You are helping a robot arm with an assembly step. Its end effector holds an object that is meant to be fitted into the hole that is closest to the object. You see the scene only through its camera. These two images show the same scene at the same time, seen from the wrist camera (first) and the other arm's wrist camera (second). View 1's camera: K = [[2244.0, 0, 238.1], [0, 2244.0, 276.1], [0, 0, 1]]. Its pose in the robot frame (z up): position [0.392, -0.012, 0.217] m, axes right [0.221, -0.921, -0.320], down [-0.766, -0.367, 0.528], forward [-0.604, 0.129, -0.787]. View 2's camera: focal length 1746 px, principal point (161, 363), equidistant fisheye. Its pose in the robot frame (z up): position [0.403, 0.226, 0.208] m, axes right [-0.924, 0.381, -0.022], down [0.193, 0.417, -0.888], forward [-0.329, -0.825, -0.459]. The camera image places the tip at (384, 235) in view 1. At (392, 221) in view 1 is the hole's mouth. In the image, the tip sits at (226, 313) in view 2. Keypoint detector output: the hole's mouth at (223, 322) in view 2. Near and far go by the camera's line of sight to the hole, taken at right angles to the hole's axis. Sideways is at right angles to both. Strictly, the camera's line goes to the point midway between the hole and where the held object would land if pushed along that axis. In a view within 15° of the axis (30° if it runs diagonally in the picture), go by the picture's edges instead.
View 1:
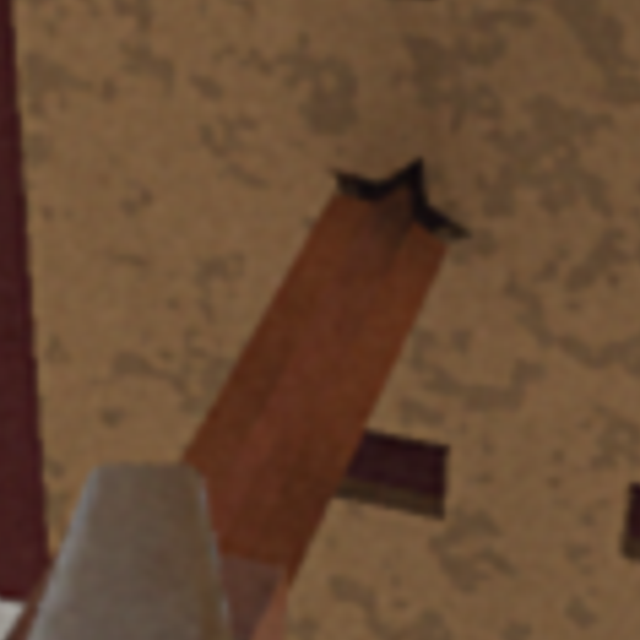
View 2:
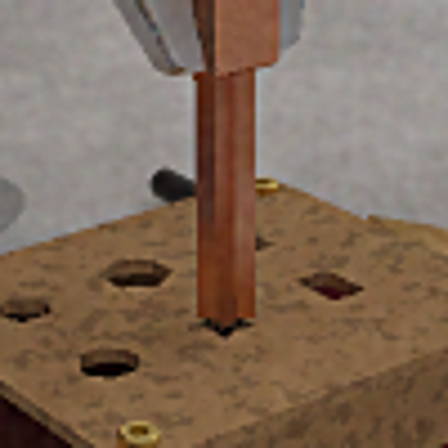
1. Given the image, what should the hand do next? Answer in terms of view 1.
It's lined up and straight, so guide it straight in.
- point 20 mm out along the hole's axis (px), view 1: (308, 382)
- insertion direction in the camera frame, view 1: [0.32, -0.53, 0.79]
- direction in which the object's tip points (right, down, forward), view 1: [0.32, -0.53, 0.79]
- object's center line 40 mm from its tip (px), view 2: (223, 71)
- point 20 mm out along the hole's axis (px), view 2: (222, 205)
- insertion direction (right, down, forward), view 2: [0.02, 0.89, 0.46]
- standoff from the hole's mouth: 1.5 mm
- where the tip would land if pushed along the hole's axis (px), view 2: (226, 322)
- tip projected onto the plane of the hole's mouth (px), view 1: (389, 224)
